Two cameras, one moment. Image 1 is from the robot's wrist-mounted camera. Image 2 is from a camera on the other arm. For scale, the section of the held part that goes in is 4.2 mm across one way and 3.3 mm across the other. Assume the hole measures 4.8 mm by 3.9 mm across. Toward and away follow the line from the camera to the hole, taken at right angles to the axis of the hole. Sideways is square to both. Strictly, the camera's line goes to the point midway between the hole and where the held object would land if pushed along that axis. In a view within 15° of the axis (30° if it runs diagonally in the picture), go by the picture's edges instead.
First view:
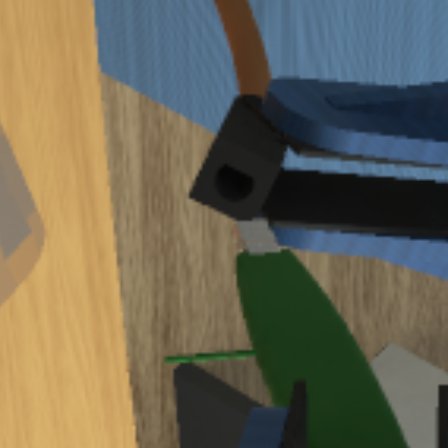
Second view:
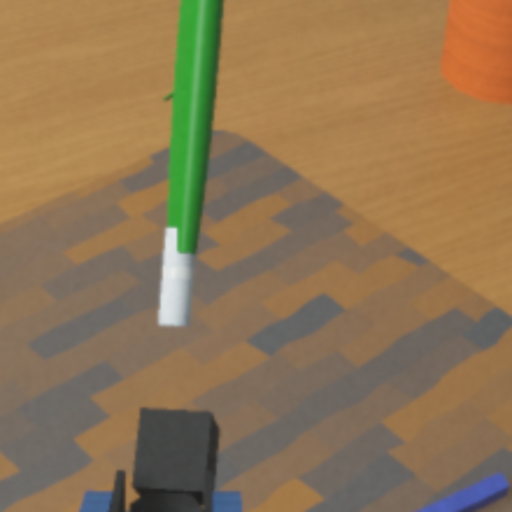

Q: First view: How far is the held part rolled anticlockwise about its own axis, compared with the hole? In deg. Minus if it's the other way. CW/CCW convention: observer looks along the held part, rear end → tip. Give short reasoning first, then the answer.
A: Across its tip, its midline runs from (232, 230) to (268, 228)
Matched to the hole, that would run from (233, 223) to (266, 235)
So it's rolled about 26° anticlockwise
=> 26

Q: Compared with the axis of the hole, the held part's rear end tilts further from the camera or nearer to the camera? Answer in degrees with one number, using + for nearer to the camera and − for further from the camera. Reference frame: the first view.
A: -1

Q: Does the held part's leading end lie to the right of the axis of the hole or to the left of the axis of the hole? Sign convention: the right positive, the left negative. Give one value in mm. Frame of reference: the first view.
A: 3.6

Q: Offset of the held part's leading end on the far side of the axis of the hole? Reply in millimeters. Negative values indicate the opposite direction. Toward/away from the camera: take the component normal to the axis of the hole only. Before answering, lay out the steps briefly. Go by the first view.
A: The first view: tip at (250, 229), hole at (234, 181)
The second view: tip at (176, 326), hole at (181, 419)
Let g be the gap along the axis, d the offset away from the first view's camera, and s the offset to the right in the first view
s ≈ 3.6 mm
In the first view it looks 4.3 mm out along the axis: 0.28 g + 0.96 d - 0.03 s = 4.3
In the second view it looks 11.0 mm out along the axis: 0.97 g - 0.01 d + 0.25 s = 11.0
Solving: g = 10.4 mm, d = 1.6 mm
=> 1.6

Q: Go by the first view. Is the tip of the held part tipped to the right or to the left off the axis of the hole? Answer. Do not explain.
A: left

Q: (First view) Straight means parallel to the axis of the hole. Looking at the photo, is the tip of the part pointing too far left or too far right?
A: It's pointing too far left.
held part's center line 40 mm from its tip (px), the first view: (326, 394)
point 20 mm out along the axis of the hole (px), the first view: (215, 231)
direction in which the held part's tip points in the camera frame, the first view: [-0.28, -0.27, 0.92]
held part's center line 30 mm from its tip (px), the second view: (195, 81)
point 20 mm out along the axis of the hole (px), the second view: (196, 264)
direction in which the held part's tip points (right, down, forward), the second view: [-0.07, 0.99, -0.14]
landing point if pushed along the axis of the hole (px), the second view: (167, 410)
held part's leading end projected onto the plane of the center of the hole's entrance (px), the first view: (258, 203)
